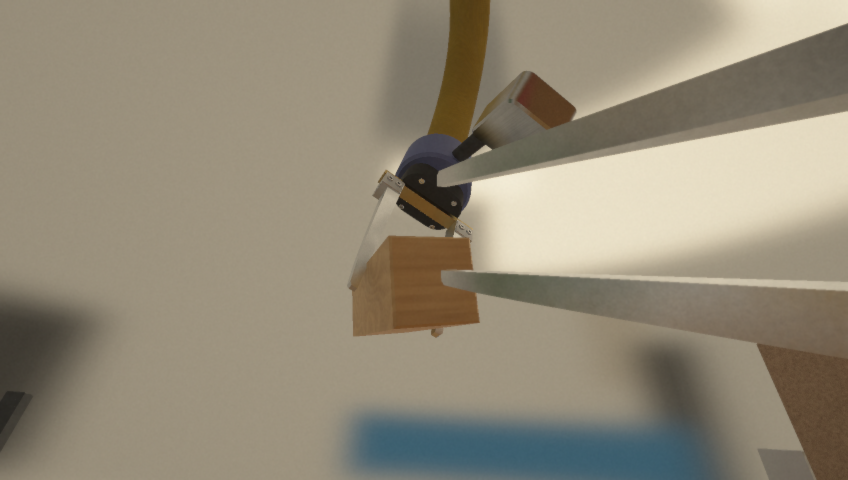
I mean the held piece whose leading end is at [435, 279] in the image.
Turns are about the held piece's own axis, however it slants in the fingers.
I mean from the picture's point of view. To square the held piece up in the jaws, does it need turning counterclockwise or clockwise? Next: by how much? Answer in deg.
Clockwise, 30 deg
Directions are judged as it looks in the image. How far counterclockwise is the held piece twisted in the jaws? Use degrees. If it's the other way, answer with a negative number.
30
